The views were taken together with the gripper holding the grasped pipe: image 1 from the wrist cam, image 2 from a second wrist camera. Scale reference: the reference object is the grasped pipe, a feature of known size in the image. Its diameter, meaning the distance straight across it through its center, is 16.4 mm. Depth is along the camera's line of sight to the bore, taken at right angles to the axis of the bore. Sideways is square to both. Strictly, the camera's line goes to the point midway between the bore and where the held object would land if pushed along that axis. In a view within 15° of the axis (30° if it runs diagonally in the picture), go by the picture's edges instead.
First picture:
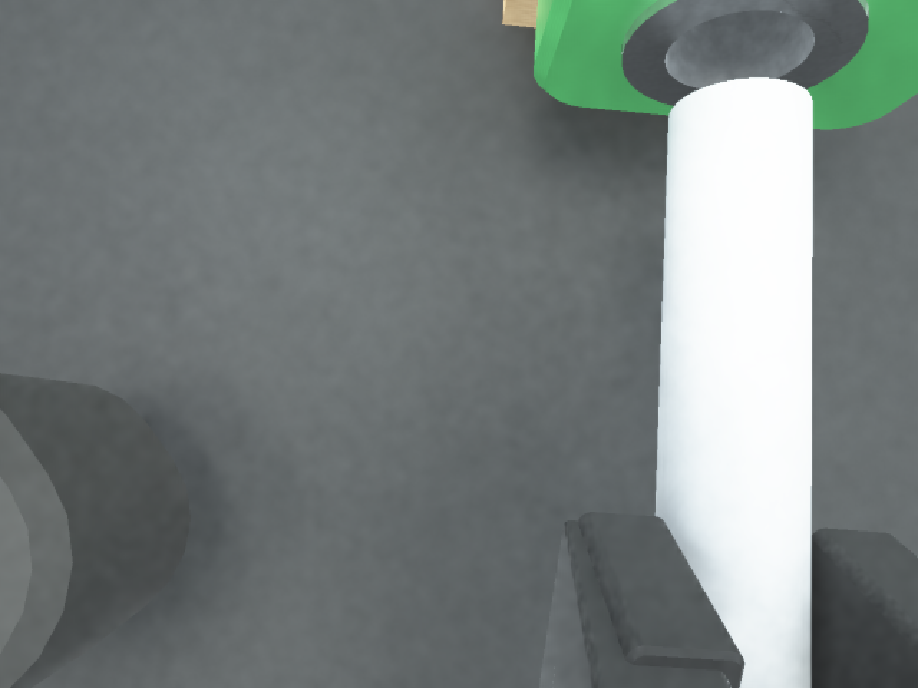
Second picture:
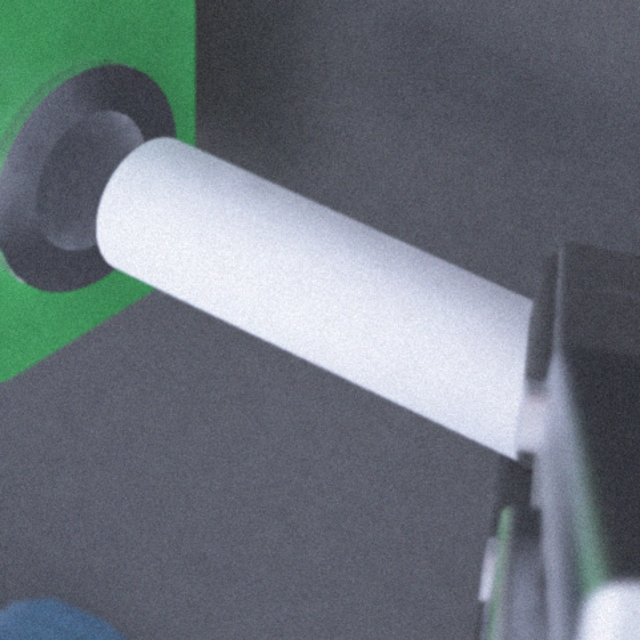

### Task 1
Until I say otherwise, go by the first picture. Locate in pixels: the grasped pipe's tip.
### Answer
[737, 113]
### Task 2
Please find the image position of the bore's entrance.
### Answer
[736, 54]
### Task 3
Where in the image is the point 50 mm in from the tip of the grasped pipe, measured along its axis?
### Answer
[729, 526]
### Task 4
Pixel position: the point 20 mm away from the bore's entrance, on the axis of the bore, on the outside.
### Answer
[733, 207]
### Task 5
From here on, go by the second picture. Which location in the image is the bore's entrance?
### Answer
[93, 181]
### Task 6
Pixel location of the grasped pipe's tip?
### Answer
[149, 205]
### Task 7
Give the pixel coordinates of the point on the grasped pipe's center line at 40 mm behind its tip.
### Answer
[450, 345]
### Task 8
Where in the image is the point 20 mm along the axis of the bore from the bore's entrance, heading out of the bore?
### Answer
[237, 249]
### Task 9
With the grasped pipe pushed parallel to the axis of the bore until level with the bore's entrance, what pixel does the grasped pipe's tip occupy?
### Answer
[94, 179]
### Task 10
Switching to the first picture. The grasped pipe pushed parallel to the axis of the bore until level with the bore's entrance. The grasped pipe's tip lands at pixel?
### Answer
[738, 55]
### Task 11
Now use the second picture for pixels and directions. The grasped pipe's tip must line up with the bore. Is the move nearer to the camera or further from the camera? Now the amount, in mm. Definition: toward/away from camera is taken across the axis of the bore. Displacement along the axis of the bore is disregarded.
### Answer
0 mm
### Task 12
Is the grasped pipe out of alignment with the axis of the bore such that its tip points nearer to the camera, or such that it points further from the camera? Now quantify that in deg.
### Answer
0 deg
